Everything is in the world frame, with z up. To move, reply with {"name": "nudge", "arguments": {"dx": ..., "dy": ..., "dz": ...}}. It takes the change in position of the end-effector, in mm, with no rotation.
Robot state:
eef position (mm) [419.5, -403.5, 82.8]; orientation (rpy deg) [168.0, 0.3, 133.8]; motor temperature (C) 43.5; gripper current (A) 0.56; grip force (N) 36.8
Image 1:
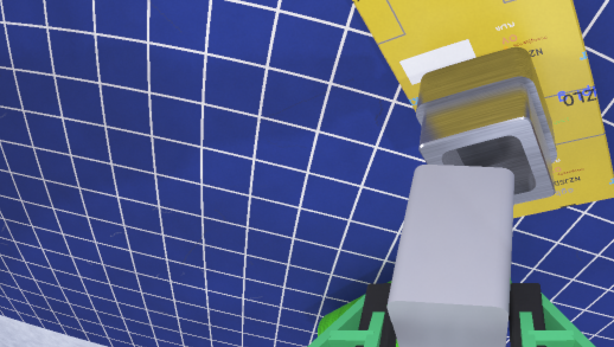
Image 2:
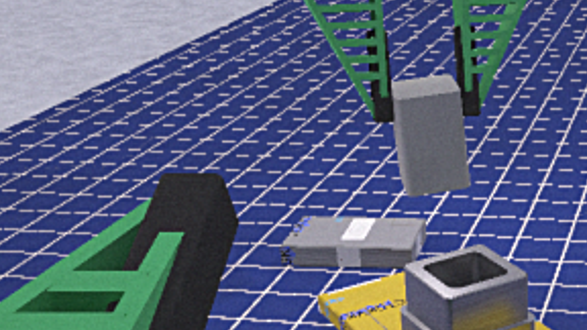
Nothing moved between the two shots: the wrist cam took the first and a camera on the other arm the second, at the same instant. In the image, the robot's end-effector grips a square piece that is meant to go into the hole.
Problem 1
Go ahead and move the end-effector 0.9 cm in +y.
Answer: {"name": "nudge", "arguments": {"dx": 0.0, "dy": 9.0, "dz": 0.0}}

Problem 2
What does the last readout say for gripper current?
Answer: 0.56 A
